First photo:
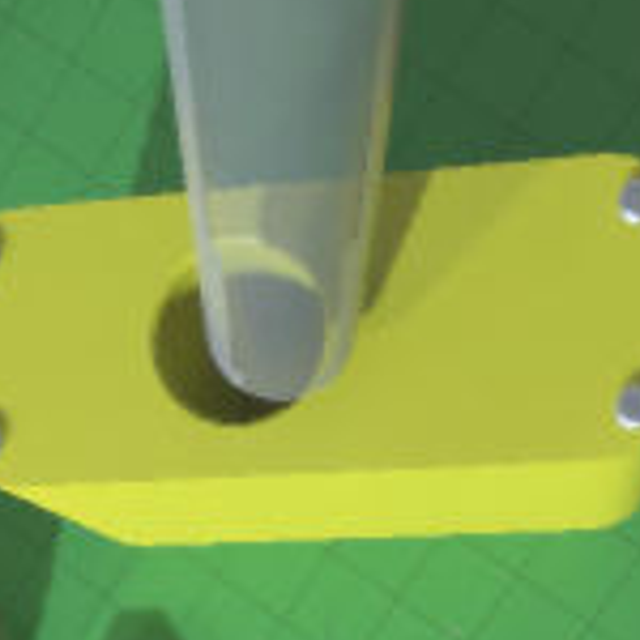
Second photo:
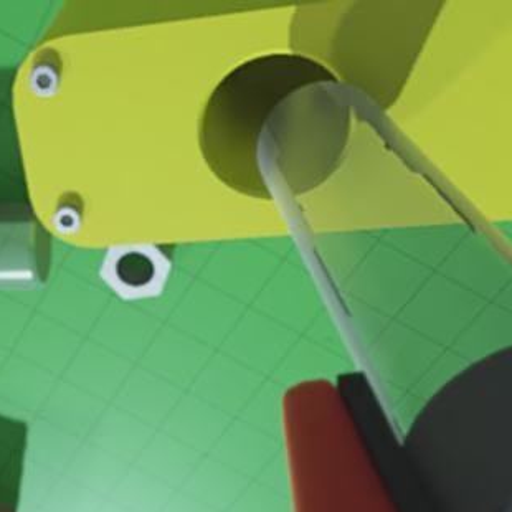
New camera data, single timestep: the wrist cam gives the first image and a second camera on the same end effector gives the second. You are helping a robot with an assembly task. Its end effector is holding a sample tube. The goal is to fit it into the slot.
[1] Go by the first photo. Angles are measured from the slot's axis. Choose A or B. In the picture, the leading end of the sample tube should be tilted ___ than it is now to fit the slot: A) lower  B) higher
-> B

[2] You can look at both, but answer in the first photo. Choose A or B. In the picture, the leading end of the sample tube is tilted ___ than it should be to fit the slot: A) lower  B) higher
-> A

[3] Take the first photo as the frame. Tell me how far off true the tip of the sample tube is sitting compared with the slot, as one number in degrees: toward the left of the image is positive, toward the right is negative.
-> 12°

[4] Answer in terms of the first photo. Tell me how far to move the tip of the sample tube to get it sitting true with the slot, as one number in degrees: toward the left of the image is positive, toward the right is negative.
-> -12°

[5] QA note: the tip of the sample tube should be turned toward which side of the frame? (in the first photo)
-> Right

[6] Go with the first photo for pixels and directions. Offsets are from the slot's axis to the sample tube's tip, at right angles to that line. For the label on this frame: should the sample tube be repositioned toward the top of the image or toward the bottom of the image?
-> Top

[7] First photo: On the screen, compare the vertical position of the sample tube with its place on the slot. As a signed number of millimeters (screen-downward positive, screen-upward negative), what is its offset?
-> +1 mm

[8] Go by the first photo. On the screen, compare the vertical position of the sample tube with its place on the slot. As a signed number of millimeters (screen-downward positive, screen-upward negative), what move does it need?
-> -1 mm

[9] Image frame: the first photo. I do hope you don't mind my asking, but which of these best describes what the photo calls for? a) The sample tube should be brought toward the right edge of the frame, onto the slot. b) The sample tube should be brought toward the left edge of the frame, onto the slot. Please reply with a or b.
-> b

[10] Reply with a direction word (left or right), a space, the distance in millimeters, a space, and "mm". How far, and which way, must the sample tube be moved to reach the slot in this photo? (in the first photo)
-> left 6 mm

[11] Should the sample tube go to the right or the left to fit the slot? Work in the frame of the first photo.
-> It should go to the left.
